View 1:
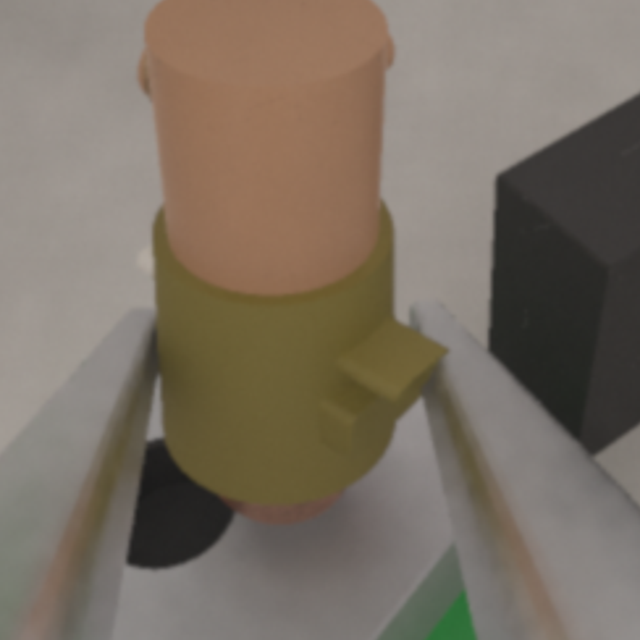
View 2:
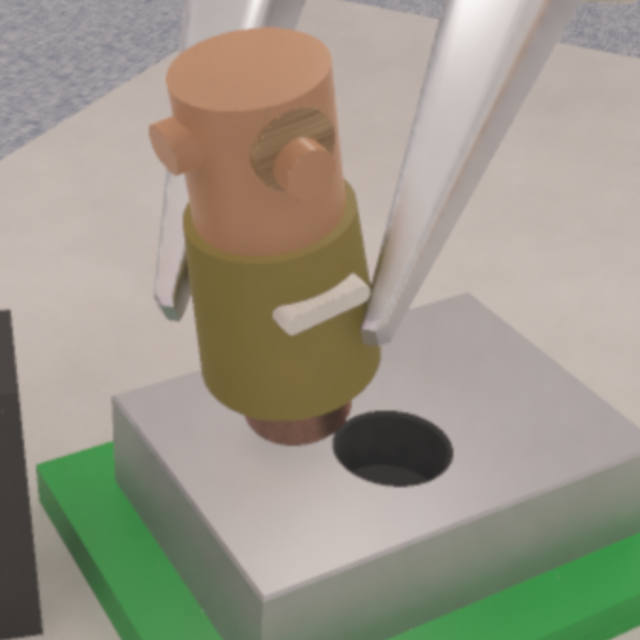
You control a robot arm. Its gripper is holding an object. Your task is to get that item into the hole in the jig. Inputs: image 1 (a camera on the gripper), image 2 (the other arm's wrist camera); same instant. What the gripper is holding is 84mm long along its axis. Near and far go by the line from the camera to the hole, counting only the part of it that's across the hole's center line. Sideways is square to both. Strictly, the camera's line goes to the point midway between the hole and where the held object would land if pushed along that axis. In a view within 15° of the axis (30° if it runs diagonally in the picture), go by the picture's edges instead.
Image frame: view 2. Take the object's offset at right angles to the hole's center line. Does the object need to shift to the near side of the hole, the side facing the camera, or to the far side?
near
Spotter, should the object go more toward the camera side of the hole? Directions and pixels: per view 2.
Yes
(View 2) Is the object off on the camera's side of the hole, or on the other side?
the other side
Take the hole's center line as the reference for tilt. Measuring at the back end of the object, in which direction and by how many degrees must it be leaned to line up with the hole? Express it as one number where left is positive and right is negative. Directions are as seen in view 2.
-8°
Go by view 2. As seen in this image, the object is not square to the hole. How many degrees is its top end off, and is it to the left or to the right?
8 degrees, to the left
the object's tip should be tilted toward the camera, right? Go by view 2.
yes
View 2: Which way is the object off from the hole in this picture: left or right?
left
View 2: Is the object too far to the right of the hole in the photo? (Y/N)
N
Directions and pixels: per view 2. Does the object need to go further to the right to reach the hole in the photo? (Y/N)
Y
